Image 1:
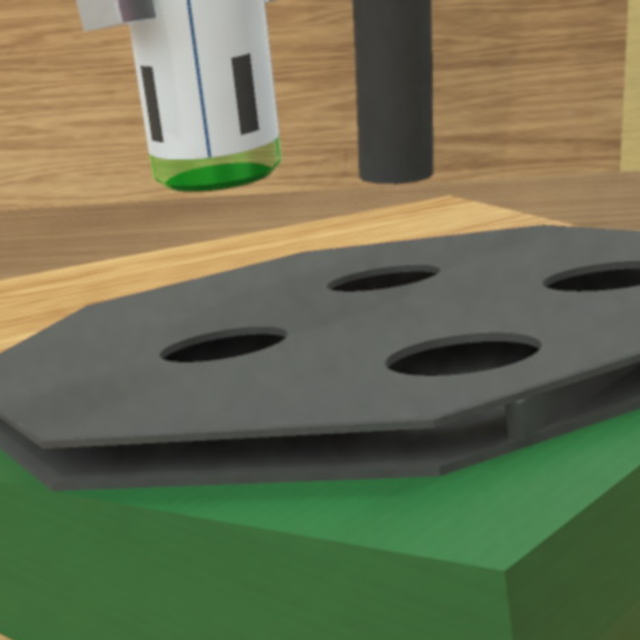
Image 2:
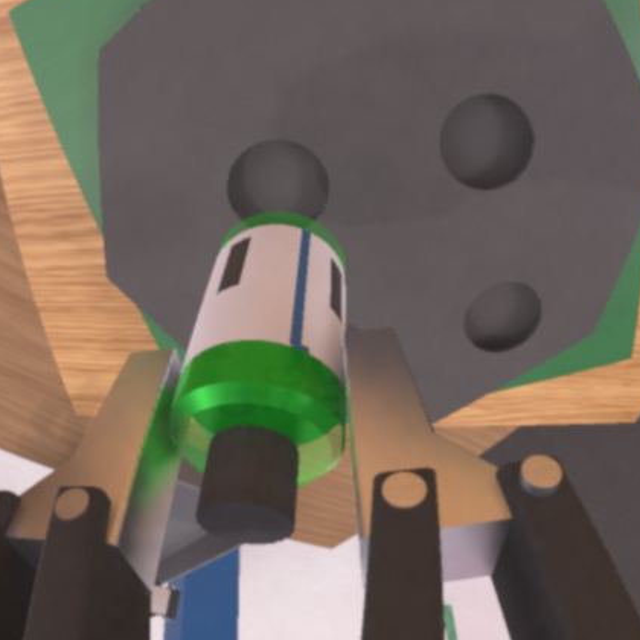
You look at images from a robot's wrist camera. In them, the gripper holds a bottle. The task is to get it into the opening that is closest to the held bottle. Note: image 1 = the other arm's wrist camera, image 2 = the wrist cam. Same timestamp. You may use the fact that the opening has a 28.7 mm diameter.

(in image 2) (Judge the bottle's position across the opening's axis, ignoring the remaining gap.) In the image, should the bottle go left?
Yes

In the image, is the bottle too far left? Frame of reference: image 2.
No

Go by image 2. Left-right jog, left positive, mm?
3.5 mm

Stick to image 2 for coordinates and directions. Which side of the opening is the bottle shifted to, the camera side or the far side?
The far side, 4.7 mm.

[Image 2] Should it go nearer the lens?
Yes

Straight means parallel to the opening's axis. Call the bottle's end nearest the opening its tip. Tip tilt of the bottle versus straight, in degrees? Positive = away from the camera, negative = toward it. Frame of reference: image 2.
-9°

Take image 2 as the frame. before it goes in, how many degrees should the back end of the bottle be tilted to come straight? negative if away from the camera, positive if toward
+9°
